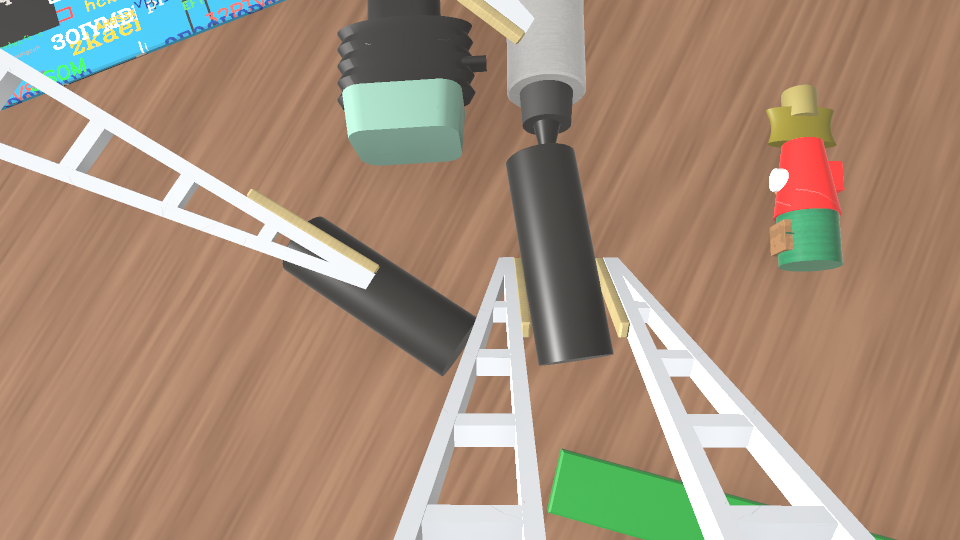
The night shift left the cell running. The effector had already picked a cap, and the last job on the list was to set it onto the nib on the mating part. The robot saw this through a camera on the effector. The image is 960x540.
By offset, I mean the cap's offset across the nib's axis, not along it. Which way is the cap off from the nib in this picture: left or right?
left

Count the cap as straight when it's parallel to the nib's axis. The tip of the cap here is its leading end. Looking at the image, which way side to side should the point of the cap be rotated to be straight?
Right

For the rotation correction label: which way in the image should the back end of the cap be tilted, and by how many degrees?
Left, 9°

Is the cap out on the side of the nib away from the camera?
No

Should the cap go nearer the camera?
No
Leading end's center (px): (540, 158)
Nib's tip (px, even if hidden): (547, 146)
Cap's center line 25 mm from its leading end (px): (554, 241)
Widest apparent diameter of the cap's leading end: 70 px
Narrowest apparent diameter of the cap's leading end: 27 px
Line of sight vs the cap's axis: 68 degrees
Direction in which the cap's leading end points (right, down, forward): [-0.14, -0.97, 0.21]
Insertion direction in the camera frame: [0.01, -0.98, 0.20]
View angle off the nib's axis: 66 degrees
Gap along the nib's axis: 4 mm
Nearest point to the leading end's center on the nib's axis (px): (547, 160)
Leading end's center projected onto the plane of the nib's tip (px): (539, 144)
